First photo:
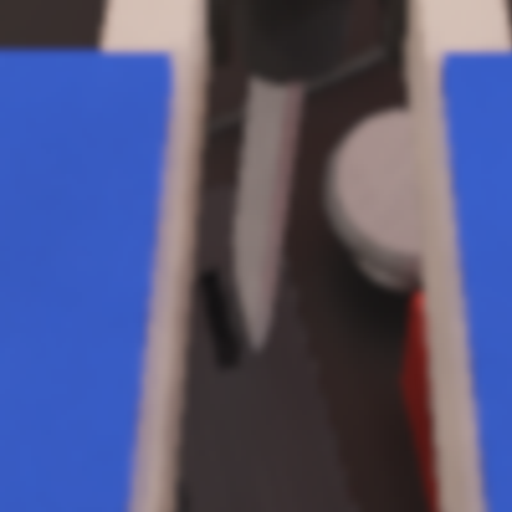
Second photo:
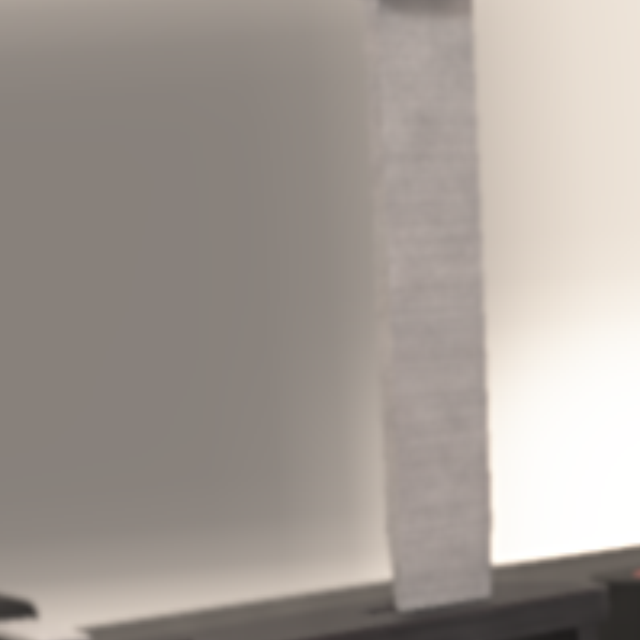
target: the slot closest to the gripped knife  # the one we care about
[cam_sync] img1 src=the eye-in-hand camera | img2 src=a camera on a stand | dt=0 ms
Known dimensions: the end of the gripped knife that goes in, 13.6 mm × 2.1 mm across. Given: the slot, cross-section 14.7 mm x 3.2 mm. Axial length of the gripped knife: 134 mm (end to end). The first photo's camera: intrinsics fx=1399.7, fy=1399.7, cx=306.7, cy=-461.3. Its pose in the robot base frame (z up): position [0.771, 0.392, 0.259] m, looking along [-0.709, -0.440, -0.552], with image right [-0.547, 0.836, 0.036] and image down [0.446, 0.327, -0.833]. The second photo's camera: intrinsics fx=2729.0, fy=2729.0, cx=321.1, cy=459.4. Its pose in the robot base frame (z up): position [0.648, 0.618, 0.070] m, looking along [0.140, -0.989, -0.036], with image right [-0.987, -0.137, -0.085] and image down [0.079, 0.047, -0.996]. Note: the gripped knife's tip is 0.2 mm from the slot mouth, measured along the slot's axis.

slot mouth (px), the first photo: [219, 316]
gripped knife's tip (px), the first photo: [247, 308]
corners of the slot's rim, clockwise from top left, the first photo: [198, 273], [218, 267], [241, 362], [220, 368]
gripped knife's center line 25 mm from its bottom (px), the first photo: [259, 213]
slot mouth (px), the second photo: [415, 604]
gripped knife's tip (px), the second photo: [443, 603]
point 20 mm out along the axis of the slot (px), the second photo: [400, 419]
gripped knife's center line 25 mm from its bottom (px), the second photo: [434, 369]
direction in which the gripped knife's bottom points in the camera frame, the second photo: [0.05, 1.00, 0.08]
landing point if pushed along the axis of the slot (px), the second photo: [444, 604]
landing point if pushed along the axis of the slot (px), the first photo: [247, 309]

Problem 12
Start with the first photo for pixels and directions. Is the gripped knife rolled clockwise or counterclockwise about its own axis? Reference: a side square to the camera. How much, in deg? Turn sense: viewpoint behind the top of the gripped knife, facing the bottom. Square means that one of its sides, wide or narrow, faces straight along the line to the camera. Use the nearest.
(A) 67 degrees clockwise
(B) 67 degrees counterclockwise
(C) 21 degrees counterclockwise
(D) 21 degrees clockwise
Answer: C

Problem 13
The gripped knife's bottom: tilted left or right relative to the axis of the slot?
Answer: left

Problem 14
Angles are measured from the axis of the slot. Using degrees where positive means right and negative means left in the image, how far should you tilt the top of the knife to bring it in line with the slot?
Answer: -3°

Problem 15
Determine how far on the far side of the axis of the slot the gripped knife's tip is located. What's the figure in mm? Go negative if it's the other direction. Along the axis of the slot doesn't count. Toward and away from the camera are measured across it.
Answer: 1.1

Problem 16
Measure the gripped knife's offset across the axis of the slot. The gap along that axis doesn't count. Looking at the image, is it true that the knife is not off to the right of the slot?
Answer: No

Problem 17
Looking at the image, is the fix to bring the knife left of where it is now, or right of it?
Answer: The fix is to bring it left.

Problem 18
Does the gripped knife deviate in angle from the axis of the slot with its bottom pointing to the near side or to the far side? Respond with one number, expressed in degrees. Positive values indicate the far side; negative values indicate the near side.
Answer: -1

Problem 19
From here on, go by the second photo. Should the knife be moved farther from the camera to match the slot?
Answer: Yes

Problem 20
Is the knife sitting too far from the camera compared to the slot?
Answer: No

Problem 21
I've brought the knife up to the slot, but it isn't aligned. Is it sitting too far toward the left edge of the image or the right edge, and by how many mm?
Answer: The right edge, 3.0 mm
